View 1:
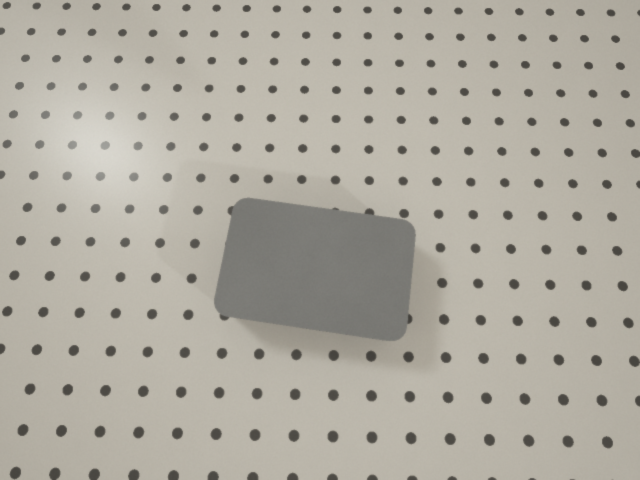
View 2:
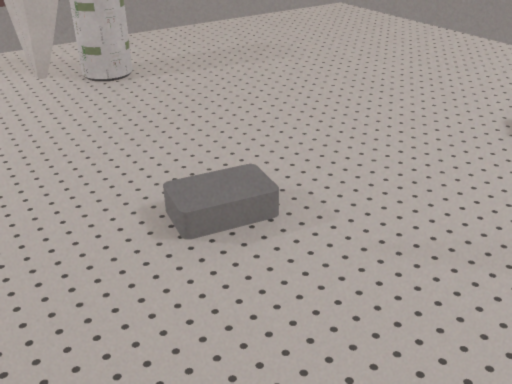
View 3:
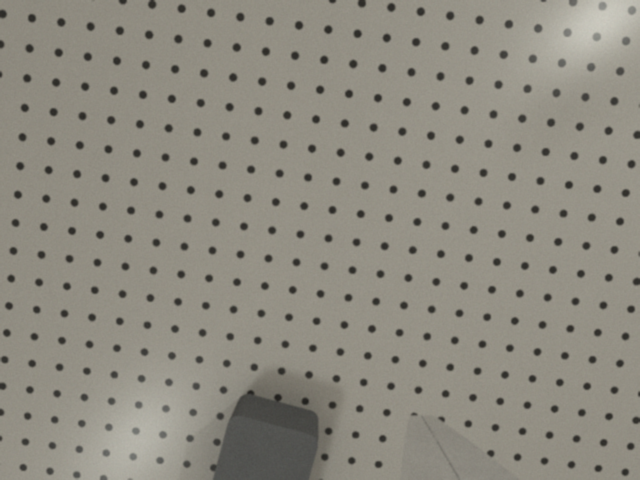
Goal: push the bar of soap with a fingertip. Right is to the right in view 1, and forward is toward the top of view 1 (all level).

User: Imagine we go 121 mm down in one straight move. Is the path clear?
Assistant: No
